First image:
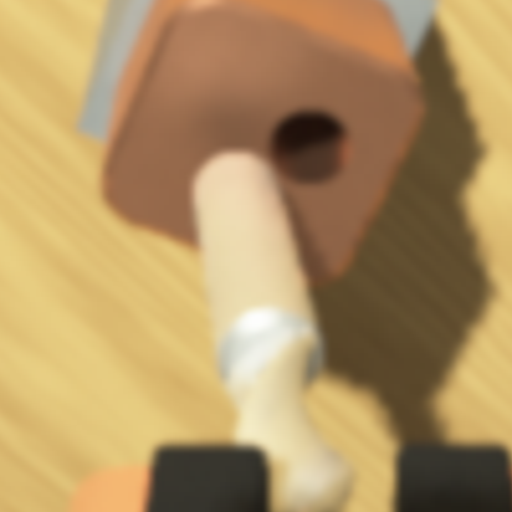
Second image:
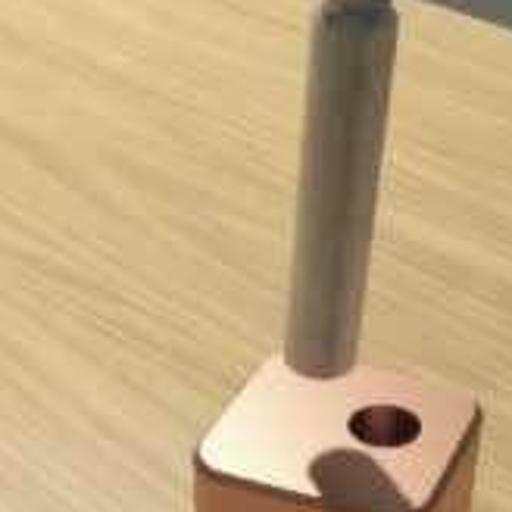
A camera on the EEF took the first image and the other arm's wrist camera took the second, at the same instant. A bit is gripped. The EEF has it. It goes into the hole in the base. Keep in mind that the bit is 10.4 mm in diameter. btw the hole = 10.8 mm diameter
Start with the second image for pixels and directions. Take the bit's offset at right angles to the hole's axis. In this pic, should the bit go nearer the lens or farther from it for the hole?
Farther
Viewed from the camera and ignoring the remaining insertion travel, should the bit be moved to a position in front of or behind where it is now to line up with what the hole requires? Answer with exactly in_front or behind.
behind
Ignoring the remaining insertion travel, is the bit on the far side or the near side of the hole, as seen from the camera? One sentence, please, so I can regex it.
It is on the near side.
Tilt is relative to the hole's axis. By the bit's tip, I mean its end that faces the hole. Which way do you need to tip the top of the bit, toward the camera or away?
toward
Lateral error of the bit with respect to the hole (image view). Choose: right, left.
Left
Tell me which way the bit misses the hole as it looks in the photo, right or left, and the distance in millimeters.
Left, 10 millimeters
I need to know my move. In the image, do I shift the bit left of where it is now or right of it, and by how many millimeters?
Right of it, 10 mm
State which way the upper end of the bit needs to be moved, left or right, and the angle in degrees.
Left, 3 degrees
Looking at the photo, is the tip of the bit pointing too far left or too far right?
It's pointing too far left.
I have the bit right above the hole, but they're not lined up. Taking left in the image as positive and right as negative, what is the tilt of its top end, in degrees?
-3°
